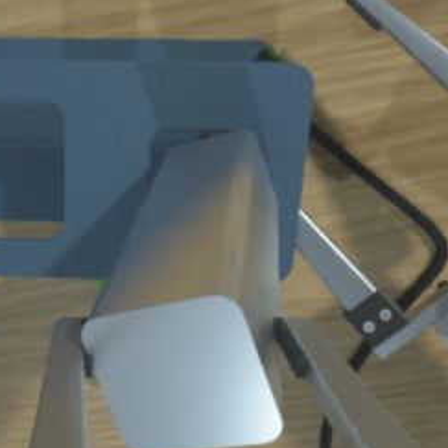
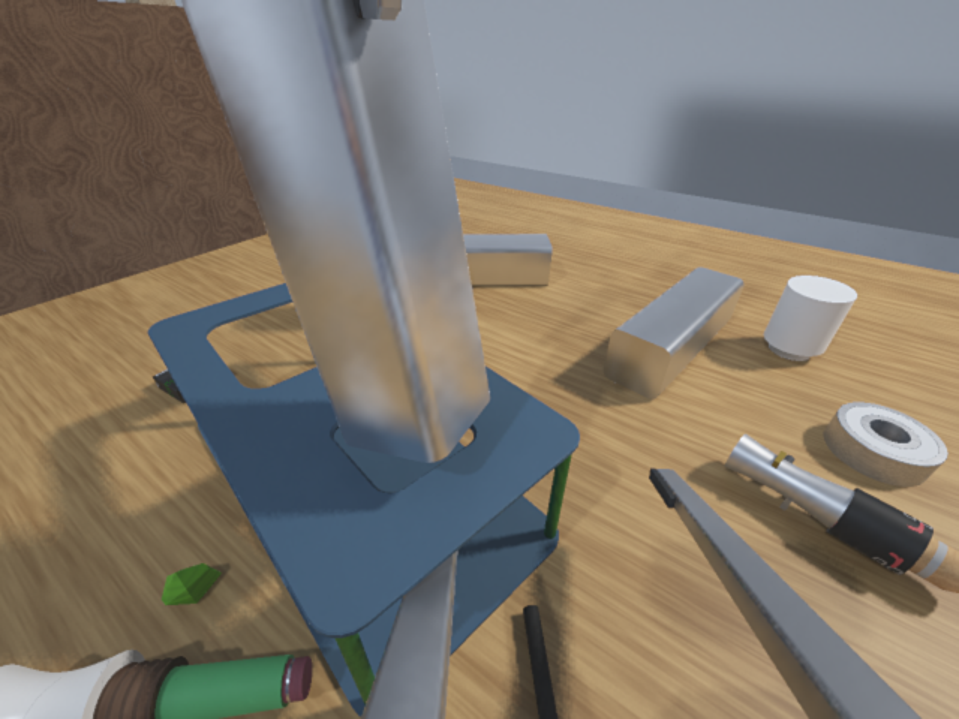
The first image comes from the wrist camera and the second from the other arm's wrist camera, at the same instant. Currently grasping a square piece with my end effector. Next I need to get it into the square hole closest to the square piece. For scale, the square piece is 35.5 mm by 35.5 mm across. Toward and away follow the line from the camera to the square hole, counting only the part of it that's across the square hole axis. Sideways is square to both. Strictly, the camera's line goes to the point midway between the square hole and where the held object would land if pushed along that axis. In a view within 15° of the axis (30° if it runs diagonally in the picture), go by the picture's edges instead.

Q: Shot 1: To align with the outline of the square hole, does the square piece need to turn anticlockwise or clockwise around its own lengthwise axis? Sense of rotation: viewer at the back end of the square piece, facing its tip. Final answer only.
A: Clockwise
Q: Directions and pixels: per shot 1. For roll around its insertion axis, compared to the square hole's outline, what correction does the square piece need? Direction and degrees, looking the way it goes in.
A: Clockwise 22°
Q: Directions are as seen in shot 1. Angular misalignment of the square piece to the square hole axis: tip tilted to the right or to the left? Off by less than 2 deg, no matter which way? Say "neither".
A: Right
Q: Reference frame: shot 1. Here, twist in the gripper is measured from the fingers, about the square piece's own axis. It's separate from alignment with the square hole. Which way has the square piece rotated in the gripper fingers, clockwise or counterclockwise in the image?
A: Counterclockwise
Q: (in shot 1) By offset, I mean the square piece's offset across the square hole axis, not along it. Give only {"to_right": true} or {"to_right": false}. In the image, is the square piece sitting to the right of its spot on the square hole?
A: {"to_right": true}
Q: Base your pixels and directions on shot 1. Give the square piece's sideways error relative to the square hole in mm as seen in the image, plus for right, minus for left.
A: +8.1 mm
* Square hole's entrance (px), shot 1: (194, 174)
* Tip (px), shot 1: (220, 181)
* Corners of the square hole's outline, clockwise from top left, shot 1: (151, 130), (244, 132), (237, 217), (147, 215)
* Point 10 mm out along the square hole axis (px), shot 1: (197, 183)
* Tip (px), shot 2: (420, 416)
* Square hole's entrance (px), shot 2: (403, 431)
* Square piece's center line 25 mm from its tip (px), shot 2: (400, 343)
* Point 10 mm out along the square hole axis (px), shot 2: (400, 409)
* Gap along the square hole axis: 11.3 mm
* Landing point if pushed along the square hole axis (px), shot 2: (422, 442)
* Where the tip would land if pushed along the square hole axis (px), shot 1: (215, 171)
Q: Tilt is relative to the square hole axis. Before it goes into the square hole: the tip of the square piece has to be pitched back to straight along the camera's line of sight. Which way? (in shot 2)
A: Away from the lens
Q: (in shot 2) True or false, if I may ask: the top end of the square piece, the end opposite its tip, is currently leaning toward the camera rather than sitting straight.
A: False
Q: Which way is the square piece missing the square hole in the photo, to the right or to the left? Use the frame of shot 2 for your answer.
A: It's missing it to the right.
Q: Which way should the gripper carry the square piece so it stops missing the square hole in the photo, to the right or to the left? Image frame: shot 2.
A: It should carry it to the left.
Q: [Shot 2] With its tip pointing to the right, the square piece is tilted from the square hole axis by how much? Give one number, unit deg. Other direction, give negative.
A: 7
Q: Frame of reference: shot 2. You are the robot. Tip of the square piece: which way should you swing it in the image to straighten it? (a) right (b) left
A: b
